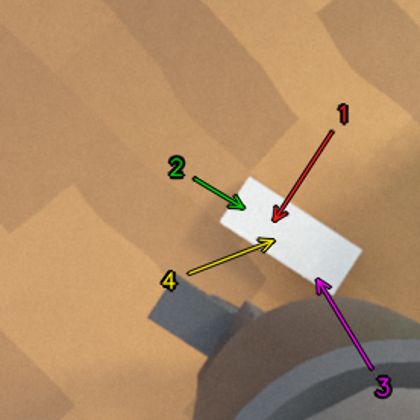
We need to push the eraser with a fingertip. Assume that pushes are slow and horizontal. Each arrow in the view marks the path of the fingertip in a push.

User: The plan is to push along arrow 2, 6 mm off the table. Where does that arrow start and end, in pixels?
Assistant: From (194, 178) to (242, 207)

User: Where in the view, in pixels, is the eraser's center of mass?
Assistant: (289, 235)

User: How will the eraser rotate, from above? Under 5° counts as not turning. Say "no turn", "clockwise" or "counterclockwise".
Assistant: no turn
